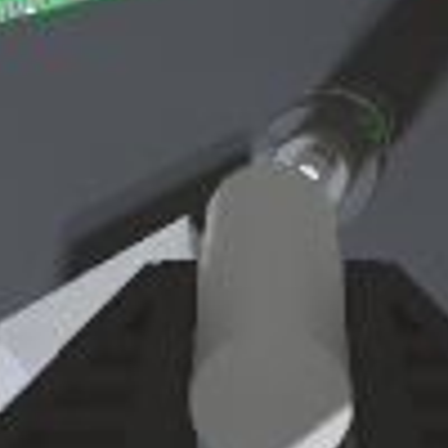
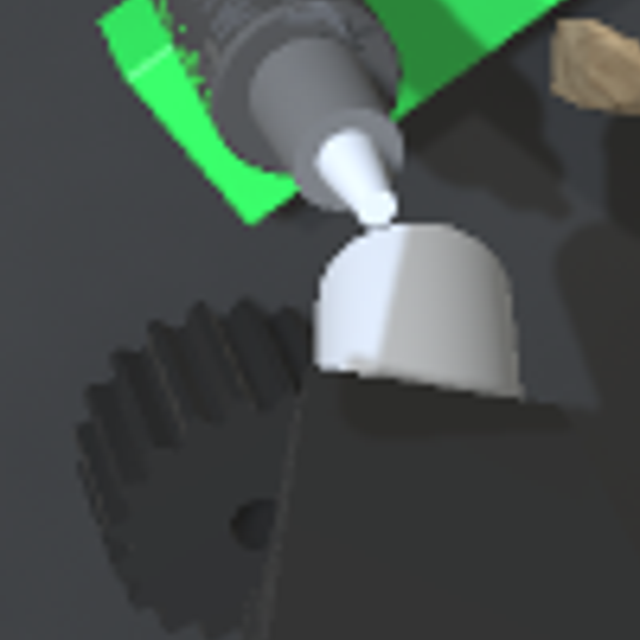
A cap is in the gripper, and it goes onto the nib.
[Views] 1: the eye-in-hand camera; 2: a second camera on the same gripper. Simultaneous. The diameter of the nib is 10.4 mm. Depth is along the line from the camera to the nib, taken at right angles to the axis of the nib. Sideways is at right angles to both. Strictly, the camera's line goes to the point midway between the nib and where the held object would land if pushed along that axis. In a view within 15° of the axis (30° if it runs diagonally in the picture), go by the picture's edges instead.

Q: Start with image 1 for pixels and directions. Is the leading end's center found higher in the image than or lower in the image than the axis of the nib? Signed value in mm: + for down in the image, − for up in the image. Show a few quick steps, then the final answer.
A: Leading end at (270, 222), nib at (304, 180)
Gap along the axis ≈ 18.1 mm
Pushed straight on, it lands at (284, 206)
Its miss has a component of 26.3 px down in the image
Scale that way ≈ 8.47 px/mm
Offset = 26.3 / 8.47 = 3.1 mm
Answer: 3.1
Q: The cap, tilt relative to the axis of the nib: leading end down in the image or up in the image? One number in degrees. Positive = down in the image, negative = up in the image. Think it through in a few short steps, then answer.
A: Leading end at (270, 222)
30 mm back along its center line: (270, 337)
If it were straight, that would be at (241, 256)
The difference has a component of 82.6 px down in the image
At about 10.79 px/mm, that's 82.6 / 10.79 = 7.7 mm
Its back end leans asin(7.7 / 30) = 15° that way, so its leading end points up in the image
Answer: -15
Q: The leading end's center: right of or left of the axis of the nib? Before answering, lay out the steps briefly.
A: Leading end at (270, 222), nib at (304, 180)
Gap along the axis ≈ 18.1 mm
Pushed straight on, it lands at (284, 206)
Its miss has a component of 20.1 px left
Scale that way ≈ 8.48 px/mm
Offset = 20.1 / 8.48 = 2.4 mm
Answer: left
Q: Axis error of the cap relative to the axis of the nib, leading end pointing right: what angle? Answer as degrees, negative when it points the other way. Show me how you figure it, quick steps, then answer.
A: Leading end at (270, 222)
30 mm back along its center line: (270, 337)
If it were straight, that would be at (241, 256)
The difference has a component of 27.9 px right
At about 10.86 px/mm, that's 27.9 / 10.86 = 2.6 mm
Its back end leans asin(2.6 / 30) = 5° that way, so its leading end points left
Answer: -5
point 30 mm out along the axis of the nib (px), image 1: (283, 204)
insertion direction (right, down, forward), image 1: [0.09, -0.08, 0.99]
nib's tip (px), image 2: (377, 208)
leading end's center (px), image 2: (414, 301)
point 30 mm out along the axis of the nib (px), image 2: (500, 419)
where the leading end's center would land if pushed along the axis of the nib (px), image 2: (345, 181)
